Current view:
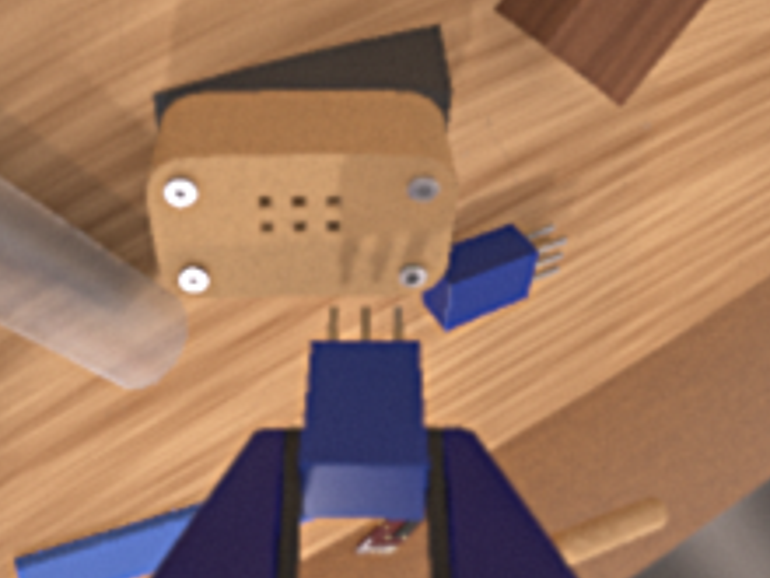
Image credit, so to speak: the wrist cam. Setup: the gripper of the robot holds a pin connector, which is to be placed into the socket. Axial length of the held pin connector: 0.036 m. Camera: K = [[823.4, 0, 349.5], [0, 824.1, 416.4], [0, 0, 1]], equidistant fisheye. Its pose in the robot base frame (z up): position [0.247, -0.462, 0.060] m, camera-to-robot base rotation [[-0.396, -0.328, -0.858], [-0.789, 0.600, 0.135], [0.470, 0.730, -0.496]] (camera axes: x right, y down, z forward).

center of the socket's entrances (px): [299, 215]
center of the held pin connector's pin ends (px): [365, 323]
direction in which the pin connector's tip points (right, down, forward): [0.02, -0.70, 0.71]
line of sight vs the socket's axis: 40.8°
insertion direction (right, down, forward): [-0.04, -0.82, 0.57]
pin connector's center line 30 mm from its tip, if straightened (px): [376, 484]
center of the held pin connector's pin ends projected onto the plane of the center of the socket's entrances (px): [364, 296]
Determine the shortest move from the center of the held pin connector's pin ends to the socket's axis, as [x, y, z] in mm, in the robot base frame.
[20.2, -0.3, -4.6]
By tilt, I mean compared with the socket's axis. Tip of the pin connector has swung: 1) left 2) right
2
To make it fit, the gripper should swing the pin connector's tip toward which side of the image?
Left
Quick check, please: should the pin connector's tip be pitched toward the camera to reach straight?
Yes
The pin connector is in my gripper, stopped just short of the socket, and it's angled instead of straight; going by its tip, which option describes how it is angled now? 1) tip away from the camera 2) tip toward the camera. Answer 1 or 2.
1
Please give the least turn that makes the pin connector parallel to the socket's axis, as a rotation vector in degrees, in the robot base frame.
[-1, -10, 5]
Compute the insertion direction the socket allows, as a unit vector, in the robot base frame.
[-0.21, -0.38, -0.90]
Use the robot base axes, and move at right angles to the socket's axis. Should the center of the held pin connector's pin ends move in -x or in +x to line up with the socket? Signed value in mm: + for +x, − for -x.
+20.2
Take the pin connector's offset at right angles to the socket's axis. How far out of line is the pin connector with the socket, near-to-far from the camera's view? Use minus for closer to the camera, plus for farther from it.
+18.2 mm
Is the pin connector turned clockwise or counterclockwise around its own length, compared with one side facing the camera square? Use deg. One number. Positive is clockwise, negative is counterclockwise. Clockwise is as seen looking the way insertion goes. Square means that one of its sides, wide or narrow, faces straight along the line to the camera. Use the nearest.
-0.5
